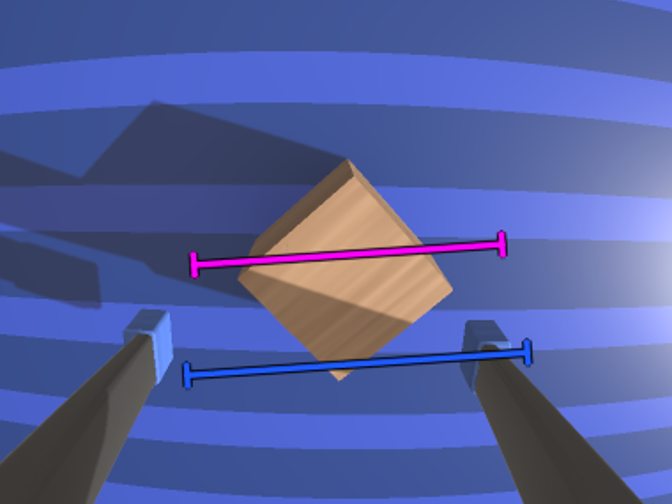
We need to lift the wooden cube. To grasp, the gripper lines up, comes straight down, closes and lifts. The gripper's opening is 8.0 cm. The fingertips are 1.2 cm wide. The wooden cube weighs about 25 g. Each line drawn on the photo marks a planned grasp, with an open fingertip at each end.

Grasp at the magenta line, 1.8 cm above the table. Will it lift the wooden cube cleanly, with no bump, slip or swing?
Yes
